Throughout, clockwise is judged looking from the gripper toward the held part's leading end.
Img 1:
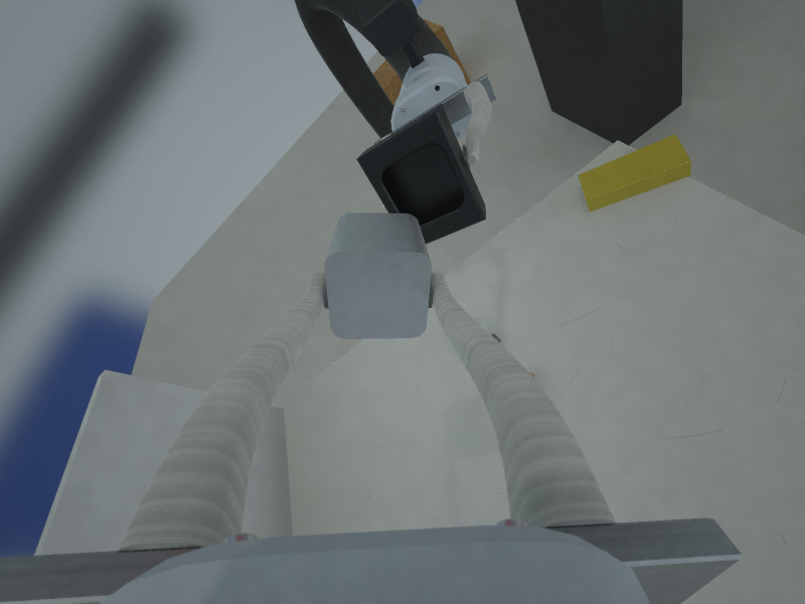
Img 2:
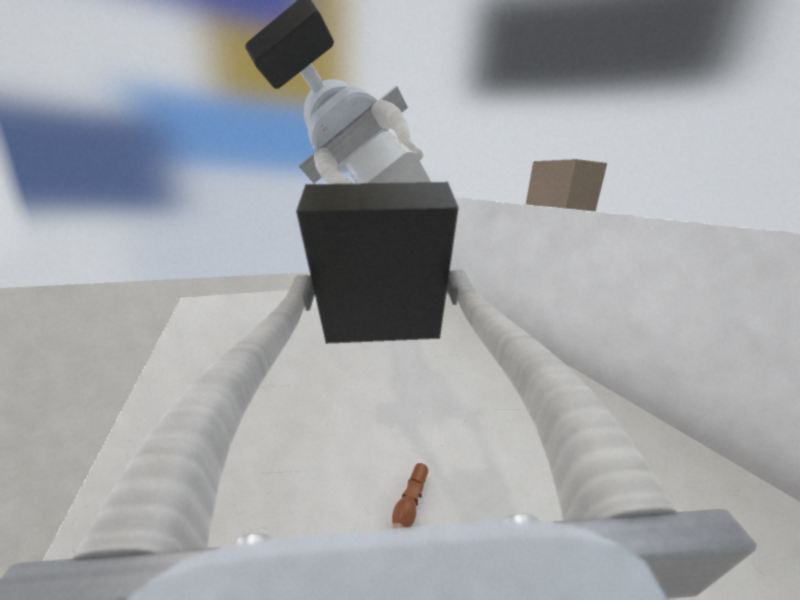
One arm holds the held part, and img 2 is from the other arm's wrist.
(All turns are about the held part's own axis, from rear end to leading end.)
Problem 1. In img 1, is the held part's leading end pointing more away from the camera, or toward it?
away
